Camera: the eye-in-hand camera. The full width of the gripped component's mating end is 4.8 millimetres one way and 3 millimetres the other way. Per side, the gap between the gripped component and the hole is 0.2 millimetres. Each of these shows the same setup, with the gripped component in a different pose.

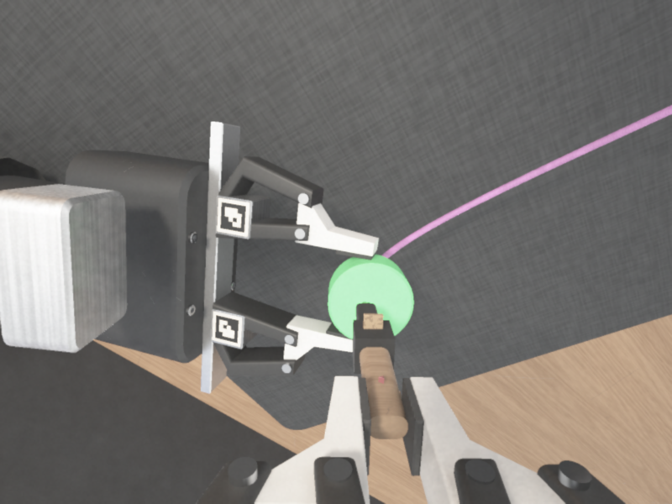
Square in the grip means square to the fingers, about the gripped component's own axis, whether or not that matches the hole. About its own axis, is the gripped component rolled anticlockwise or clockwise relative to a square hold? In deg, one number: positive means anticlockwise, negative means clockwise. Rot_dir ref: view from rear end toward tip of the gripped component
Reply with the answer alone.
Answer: 0
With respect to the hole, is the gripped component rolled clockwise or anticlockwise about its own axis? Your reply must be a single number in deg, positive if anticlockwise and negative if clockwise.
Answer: 6
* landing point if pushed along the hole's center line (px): [363, 297]
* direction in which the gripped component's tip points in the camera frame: [0.00, -0.25, 0.97]

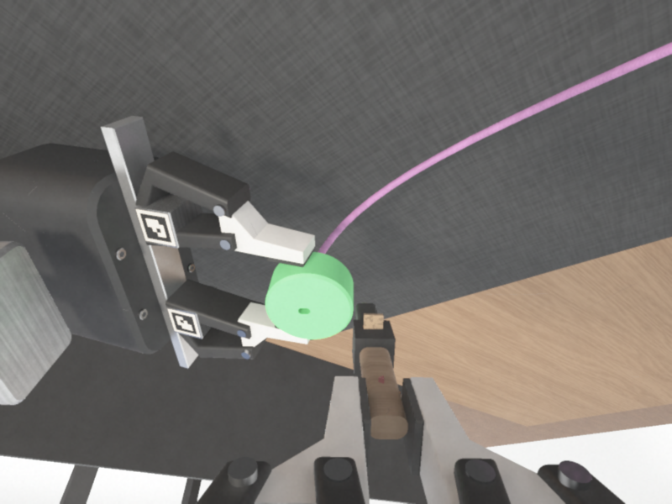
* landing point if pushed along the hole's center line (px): [364, 302]
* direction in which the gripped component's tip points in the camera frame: [0.00, -0.25, 0.97]

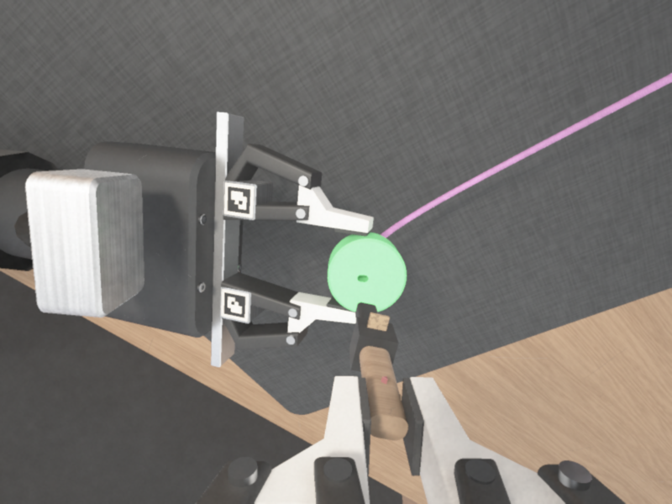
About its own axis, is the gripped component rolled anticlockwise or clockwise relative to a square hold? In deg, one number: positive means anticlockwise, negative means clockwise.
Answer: -11
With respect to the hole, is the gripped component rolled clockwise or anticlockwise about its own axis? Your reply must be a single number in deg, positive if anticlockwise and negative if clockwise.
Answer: -6
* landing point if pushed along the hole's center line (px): [360, 284]
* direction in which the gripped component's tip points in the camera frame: [0.00, -0.25, 0.97]

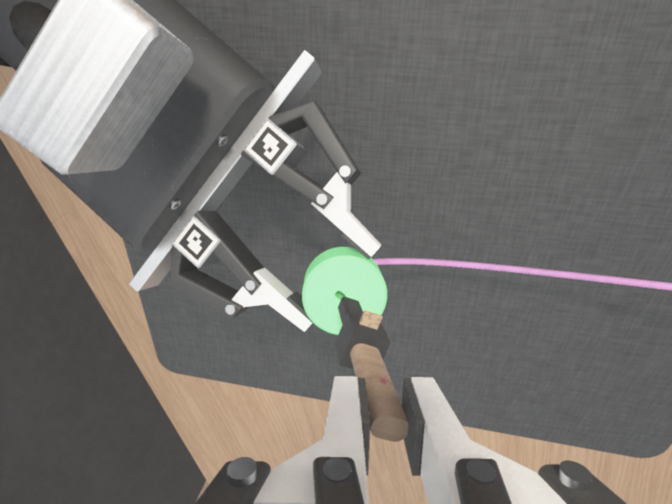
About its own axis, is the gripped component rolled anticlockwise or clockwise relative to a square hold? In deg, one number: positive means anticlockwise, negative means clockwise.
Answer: -21
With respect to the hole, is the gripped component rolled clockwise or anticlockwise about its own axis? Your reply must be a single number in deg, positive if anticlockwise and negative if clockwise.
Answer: 19
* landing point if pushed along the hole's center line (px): [345, 289]
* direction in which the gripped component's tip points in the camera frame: [-0.11, -0.29, 0.95]

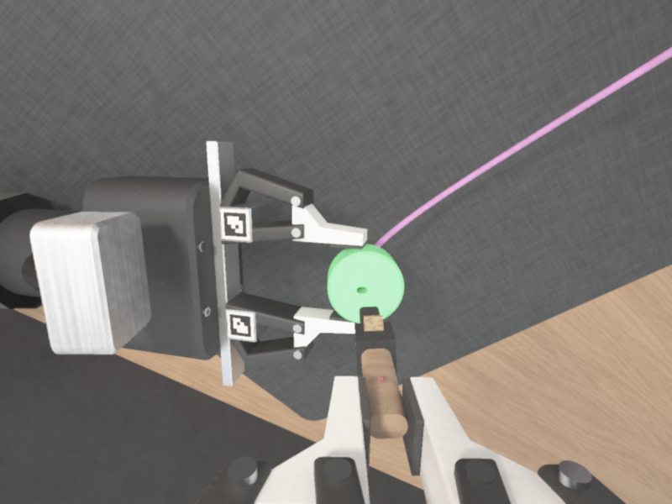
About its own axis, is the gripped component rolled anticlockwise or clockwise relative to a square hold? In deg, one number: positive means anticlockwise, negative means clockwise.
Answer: 4
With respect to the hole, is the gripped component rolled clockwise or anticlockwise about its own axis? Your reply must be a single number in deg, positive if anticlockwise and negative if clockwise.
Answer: 4
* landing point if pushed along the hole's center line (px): [362, 284]
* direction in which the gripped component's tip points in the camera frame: [0.02, -0.22, 0.97]

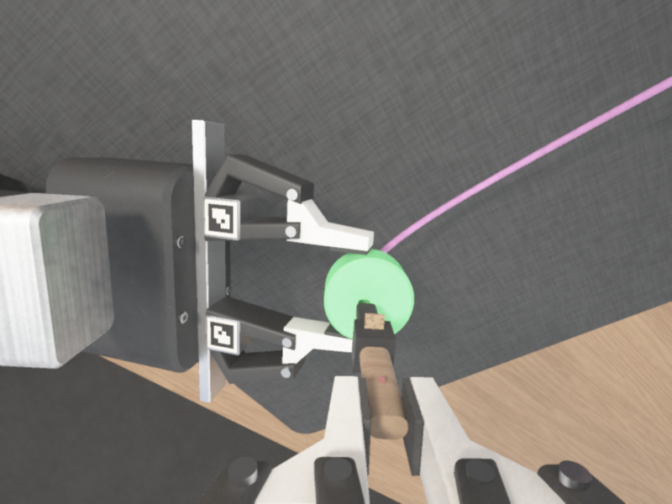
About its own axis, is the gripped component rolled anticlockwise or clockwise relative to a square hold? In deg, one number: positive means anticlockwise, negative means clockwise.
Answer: -3
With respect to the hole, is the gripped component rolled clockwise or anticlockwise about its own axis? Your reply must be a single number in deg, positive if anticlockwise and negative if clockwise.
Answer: 0
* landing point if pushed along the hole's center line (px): [364, 303]
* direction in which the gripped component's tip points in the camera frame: [0.00, -0.25, 0.97]

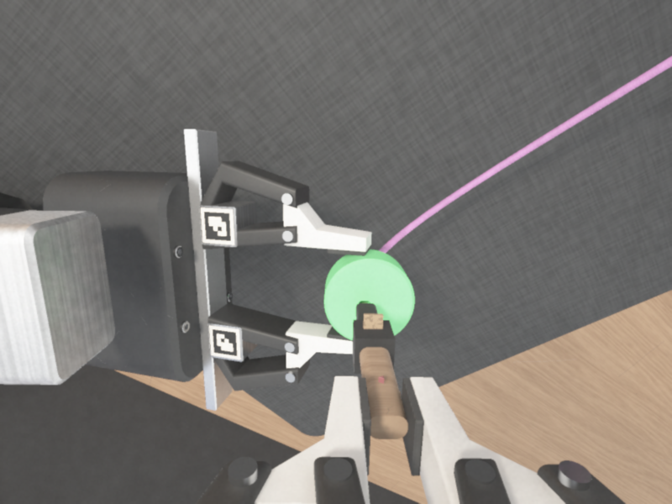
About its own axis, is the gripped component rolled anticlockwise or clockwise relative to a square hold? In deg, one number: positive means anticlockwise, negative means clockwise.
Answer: 0
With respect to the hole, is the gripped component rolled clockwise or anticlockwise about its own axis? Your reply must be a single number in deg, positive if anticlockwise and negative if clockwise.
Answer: 0
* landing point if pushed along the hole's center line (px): [364, 304]
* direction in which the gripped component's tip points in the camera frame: [0.00, -0.25, 0.97]

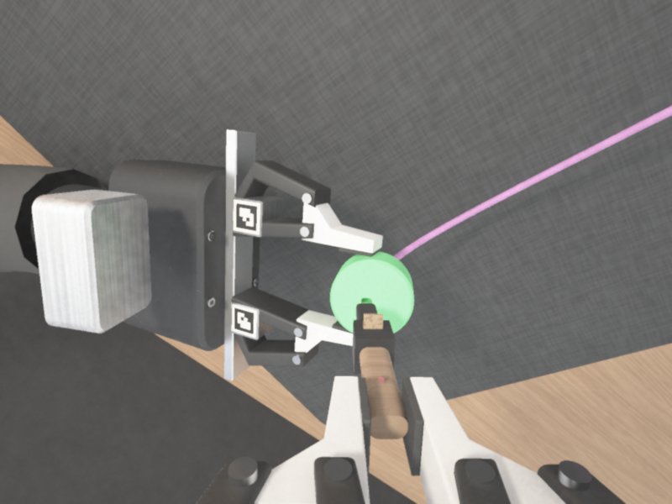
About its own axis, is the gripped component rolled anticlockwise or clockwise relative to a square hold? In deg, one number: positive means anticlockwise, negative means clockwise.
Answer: 0
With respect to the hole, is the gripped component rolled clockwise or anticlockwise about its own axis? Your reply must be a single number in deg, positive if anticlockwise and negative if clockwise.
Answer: 4
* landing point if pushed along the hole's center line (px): [367, 293]
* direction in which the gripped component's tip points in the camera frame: [0.00, -0.25, 0.97]
